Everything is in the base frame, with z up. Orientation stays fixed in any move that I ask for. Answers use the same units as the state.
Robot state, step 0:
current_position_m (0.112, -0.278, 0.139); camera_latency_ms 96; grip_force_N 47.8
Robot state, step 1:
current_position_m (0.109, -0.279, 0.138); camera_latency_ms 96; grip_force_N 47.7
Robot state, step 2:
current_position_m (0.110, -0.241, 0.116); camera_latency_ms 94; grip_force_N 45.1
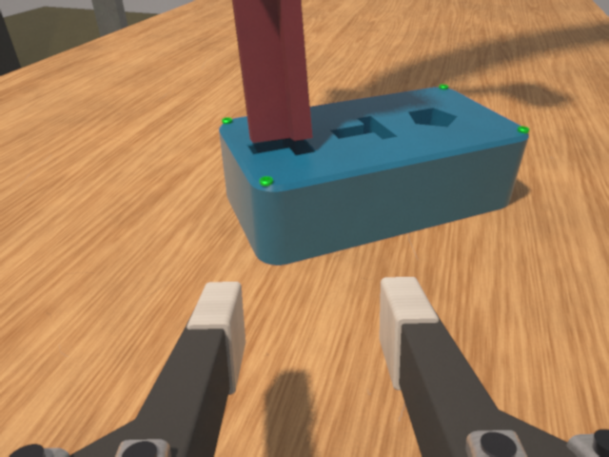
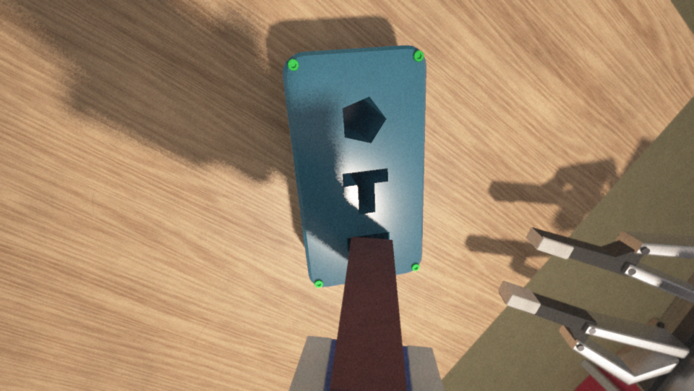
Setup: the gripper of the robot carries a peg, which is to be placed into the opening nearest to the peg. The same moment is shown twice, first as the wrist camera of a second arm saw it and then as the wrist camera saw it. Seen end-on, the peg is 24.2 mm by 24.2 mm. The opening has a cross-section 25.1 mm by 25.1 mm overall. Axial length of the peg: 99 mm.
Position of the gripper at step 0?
(0.112, -0.278, 0.139)
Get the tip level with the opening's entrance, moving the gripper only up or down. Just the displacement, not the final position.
(0.000, 0.000, -0.003)
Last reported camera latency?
94 ms
